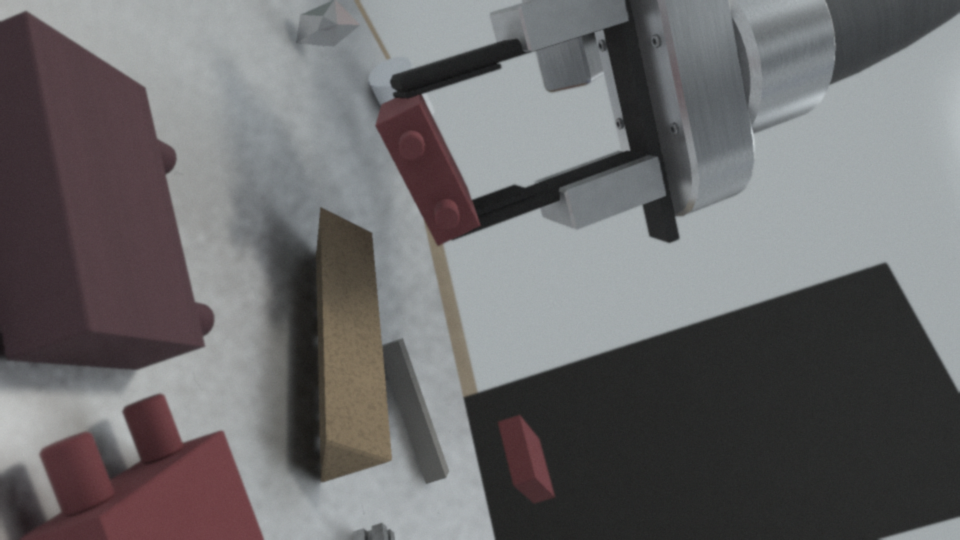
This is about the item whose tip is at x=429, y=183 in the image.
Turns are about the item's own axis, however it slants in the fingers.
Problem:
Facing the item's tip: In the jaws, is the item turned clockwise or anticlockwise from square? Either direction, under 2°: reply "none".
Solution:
anticlockwise

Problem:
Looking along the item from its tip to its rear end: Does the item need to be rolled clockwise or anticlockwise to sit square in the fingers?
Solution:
clockwise

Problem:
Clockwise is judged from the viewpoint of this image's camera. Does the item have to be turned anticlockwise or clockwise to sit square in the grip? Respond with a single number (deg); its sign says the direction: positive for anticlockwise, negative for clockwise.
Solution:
-10

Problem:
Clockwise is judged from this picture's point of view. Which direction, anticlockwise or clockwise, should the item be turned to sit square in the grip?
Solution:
clockwise
